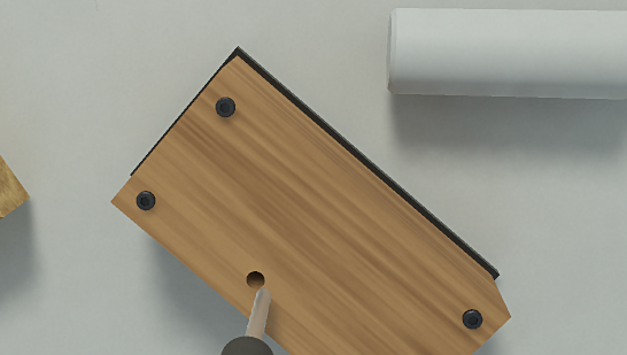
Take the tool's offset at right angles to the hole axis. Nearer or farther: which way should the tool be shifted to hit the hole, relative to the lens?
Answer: Nearer

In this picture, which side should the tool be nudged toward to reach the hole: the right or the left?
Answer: It should be nudged toward the left.
